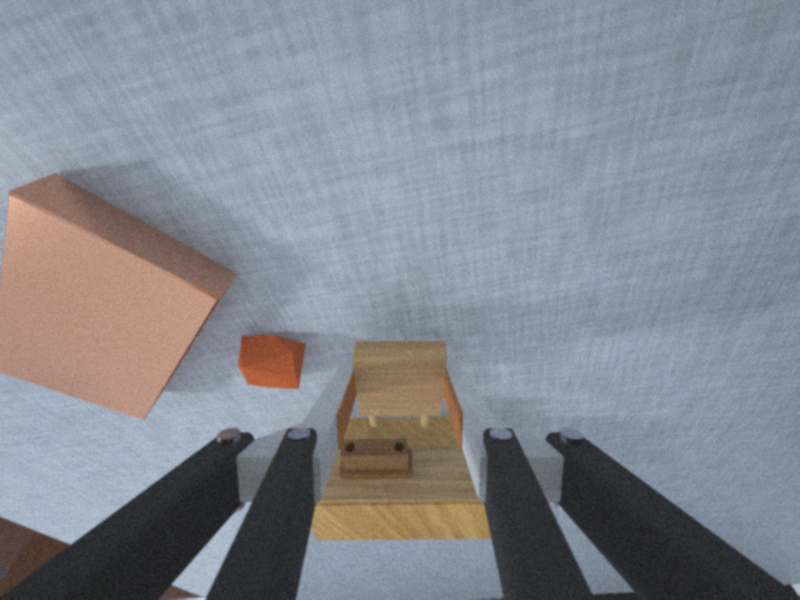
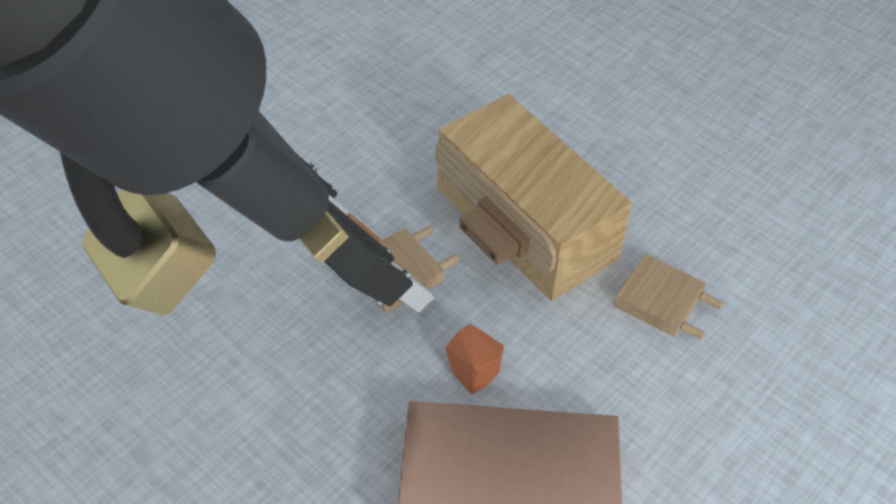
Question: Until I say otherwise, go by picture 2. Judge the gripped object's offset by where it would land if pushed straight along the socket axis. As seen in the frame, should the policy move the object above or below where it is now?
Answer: Below

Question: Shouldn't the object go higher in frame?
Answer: No

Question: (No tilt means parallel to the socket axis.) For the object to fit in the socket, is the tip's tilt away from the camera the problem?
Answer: No

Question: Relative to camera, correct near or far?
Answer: Near

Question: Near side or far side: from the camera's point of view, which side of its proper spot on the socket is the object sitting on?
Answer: Far side
